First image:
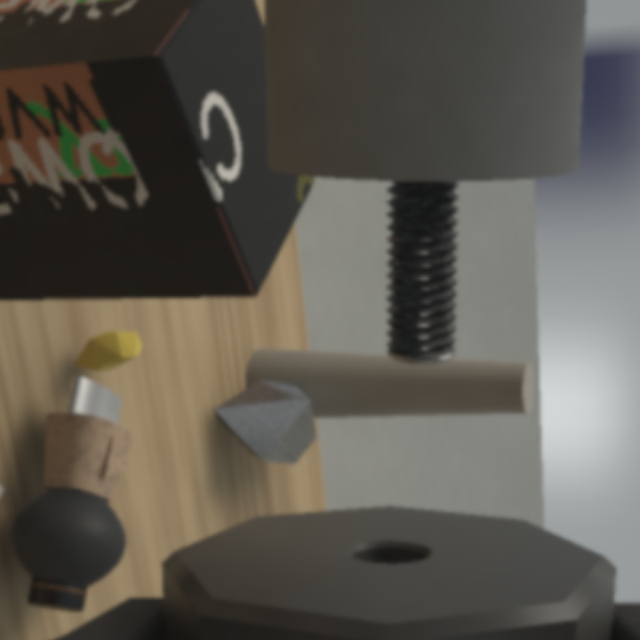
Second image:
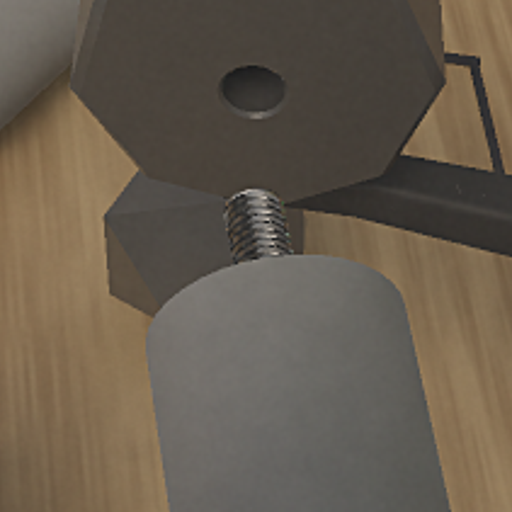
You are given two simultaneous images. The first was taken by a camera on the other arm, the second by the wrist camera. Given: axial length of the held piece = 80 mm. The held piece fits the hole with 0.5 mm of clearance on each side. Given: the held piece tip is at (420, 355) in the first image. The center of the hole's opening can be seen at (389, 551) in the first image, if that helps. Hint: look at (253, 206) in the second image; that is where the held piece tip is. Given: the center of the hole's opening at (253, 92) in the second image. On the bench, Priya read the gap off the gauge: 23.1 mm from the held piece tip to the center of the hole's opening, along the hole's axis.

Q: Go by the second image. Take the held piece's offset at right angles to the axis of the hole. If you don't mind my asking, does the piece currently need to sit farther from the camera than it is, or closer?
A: farther

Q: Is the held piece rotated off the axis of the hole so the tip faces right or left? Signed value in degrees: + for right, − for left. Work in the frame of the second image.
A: -10

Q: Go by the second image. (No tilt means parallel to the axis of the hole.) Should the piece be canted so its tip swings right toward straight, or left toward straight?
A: Right
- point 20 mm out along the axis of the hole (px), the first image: (391, 382)
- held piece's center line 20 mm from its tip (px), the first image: (423, 169)
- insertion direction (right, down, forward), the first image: [-0.02, 0.97, 0.23]
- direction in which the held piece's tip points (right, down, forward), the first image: [-0.01, 0.92, 0.39]
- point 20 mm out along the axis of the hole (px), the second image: (250, 204)
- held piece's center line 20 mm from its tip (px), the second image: (276, 333)
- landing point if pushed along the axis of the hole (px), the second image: (257, 75)
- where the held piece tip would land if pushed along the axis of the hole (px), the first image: (417, 553)
